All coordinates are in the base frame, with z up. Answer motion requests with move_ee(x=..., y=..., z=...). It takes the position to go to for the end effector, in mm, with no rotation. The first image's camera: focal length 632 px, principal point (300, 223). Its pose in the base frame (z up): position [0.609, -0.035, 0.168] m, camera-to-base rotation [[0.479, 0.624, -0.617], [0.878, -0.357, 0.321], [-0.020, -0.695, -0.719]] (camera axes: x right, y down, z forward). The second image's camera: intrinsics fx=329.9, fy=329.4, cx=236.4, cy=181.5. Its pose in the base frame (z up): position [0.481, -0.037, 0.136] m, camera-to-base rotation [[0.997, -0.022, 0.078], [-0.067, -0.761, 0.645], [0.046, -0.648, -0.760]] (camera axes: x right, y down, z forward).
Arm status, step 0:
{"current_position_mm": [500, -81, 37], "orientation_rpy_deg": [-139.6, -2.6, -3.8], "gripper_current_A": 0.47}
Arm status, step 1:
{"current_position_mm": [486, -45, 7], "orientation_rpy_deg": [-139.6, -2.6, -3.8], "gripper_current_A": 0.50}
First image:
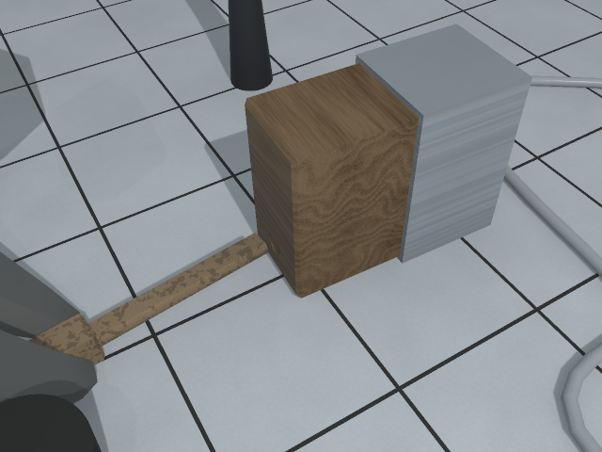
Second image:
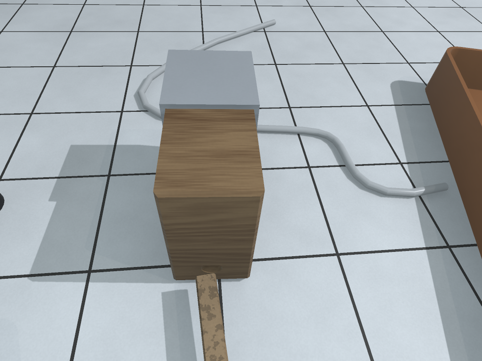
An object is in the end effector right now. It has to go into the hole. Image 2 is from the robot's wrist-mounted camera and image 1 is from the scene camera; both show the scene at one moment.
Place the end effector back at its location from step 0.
move_ee(x=500, y=-81, z=37)
